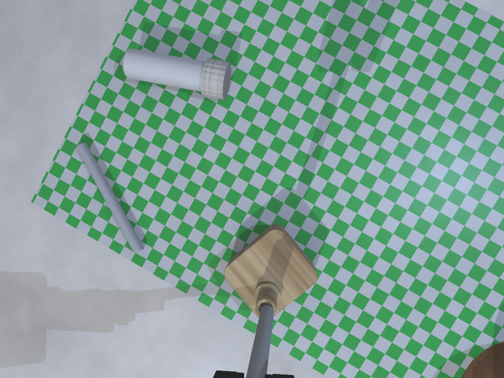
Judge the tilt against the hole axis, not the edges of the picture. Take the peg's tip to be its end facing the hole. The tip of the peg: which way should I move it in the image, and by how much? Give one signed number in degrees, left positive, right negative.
2°
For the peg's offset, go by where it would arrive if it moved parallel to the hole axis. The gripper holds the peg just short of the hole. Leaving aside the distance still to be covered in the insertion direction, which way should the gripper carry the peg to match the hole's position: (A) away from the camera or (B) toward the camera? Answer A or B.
A
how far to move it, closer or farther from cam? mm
farther, 0.8 mm
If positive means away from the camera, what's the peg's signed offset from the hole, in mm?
-0.8 mm
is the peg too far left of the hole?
no
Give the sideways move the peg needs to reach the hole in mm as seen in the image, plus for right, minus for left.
-0.8 mm
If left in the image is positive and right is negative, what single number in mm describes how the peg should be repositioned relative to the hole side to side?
+0.8 mm
